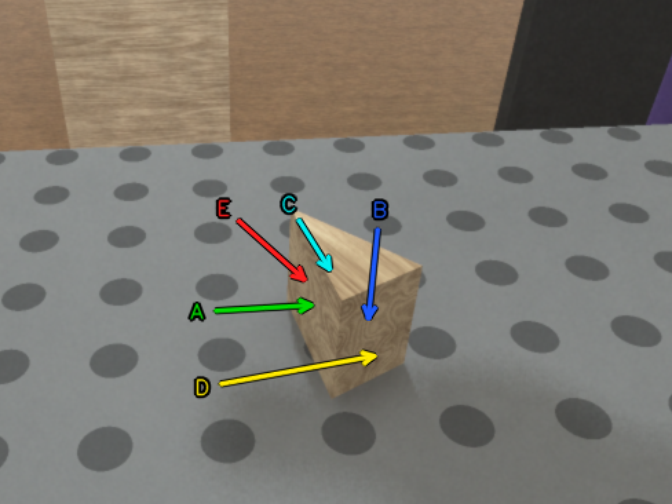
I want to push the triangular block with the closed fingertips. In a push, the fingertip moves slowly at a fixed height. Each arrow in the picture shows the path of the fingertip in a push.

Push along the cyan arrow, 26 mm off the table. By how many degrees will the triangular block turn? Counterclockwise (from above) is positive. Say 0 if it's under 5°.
21
